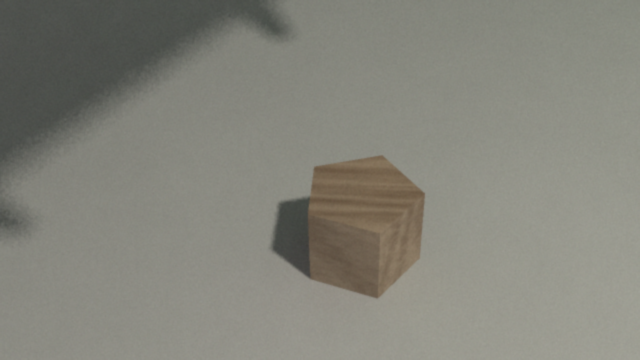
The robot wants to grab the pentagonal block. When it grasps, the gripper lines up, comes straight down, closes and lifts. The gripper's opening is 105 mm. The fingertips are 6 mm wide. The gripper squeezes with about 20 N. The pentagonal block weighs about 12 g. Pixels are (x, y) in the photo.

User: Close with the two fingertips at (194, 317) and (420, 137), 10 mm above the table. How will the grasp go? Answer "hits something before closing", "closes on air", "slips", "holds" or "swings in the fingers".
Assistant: slips
